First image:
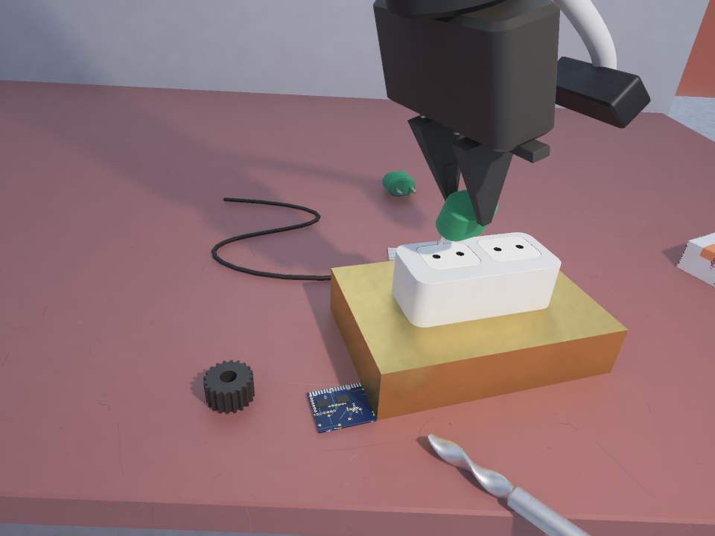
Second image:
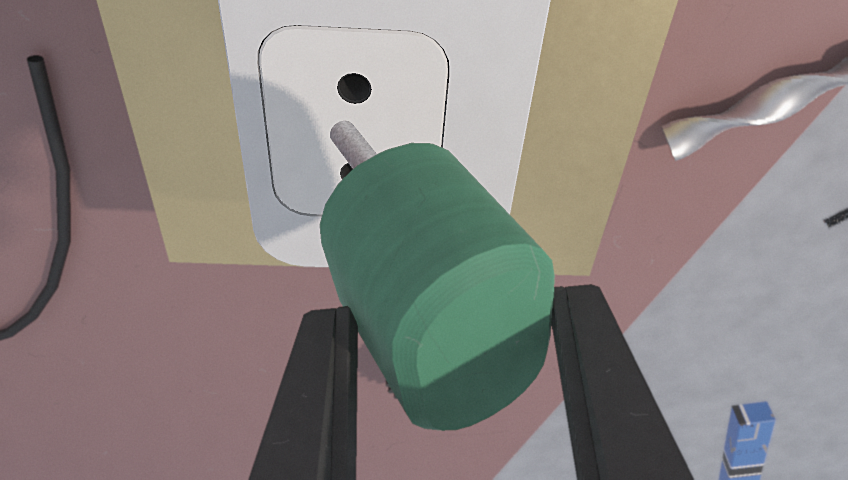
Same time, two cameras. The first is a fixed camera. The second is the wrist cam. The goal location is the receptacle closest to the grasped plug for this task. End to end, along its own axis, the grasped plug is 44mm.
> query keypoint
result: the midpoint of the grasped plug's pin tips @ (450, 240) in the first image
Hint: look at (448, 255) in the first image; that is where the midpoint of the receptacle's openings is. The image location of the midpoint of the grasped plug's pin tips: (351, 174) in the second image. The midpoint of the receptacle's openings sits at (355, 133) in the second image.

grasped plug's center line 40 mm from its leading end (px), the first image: (471, 205)
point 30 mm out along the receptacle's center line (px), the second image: (342, 240)
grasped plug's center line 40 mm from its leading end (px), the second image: (470, 334)
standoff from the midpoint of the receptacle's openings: 12.8 mm
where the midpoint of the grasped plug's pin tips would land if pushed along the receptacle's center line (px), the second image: (356, 133)
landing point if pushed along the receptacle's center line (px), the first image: (448, 255)
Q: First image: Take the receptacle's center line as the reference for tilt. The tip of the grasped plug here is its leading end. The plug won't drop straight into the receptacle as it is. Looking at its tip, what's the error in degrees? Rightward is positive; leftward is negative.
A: -13.5°
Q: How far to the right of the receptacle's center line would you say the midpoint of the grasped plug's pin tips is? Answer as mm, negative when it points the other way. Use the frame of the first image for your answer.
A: 0.1
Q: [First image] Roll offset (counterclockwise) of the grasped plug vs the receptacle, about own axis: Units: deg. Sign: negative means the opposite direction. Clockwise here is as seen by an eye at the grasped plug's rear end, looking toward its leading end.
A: 10.4
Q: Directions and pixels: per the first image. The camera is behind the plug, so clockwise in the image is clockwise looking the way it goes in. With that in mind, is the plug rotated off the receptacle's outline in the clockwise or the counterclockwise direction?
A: It's rotated off in the counterclockwise direction.
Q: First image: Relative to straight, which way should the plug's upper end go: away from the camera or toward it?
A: Its upper end should go away from the camera.
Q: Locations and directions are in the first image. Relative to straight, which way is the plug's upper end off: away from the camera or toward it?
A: Its upper end is off toward the camera.
